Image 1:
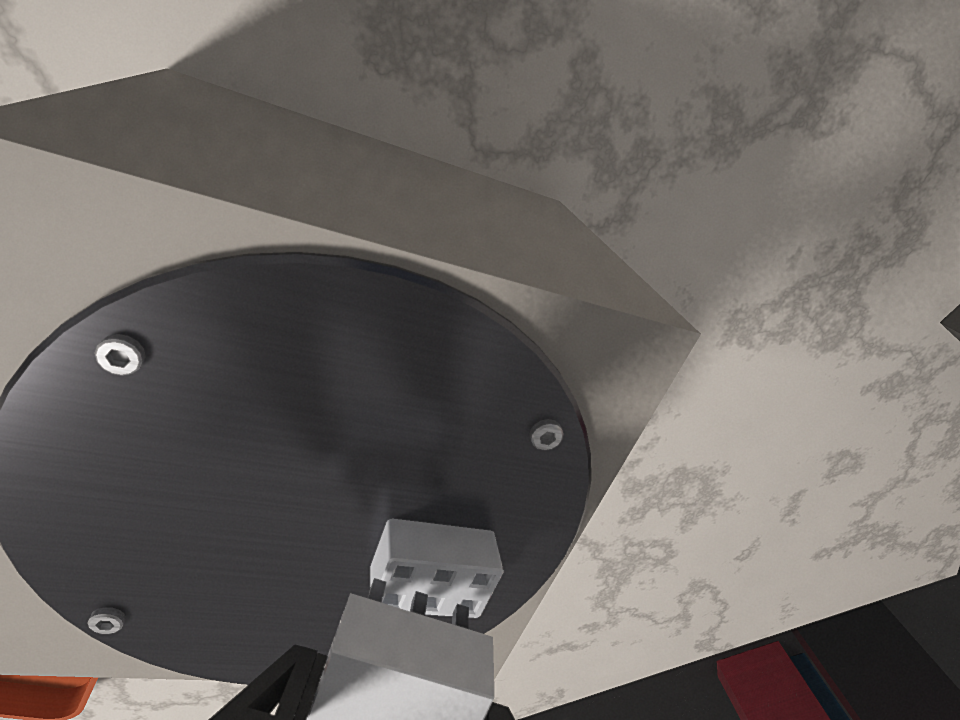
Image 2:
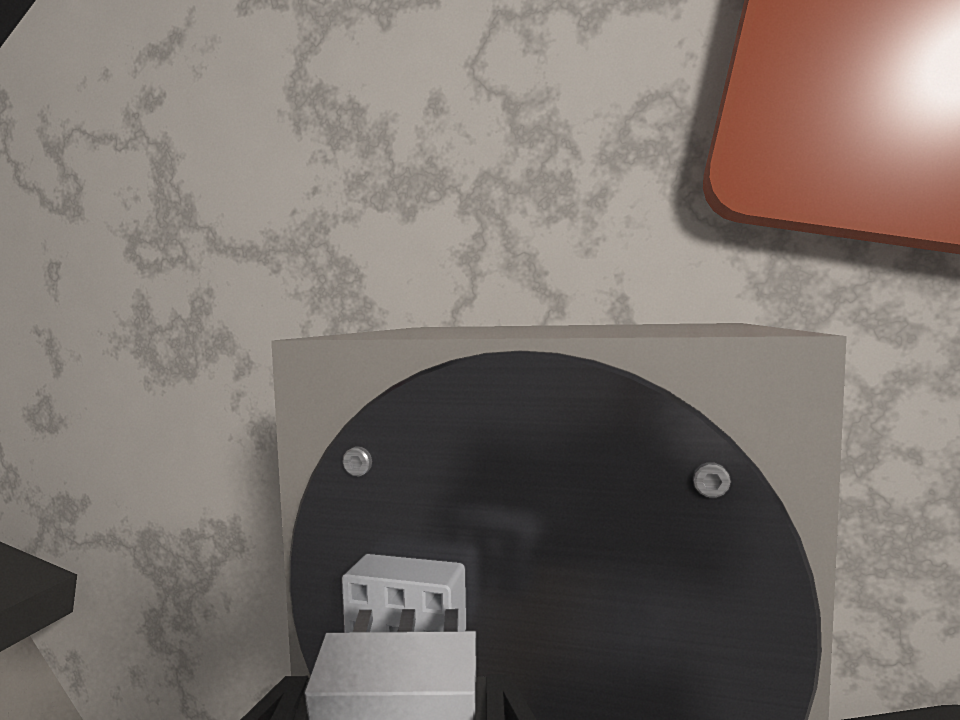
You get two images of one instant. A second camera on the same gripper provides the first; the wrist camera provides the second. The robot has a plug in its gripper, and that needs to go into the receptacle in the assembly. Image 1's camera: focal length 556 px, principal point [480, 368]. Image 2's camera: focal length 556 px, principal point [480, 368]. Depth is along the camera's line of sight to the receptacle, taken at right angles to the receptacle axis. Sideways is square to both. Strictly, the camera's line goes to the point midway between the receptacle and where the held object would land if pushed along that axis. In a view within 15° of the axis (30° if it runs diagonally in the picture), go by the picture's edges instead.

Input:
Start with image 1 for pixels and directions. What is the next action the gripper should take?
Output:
Swing the plug's back end 9 degrees to the right and 15 degrees further from the camera, pivoting on its leading end. Shift the plug 5.1 mm to the right and 1.3 mm further from the camera. Then push it straight in.
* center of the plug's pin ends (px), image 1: [413, 614]
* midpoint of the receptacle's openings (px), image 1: [437, 591]
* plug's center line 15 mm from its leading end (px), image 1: [402, 681]
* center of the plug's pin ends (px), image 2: [410, 632]
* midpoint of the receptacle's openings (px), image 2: [395, 617]
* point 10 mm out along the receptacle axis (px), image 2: [373, 646]
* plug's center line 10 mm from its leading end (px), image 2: [402, 675]
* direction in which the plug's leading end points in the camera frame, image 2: [0.00, -0.29, 0.96]
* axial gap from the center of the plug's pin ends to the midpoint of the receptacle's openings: 5.1 mm
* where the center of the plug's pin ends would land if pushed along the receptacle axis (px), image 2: [419, 617]
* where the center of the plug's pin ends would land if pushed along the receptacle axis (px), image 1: [411, 590]

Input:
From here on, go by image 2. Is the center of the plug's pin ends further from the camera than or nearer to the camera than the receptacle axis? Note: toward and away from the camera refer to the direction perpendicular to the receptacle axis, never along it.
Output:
nearer

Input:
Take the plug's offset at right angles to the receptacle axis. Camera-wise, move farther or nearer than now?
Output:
Farther
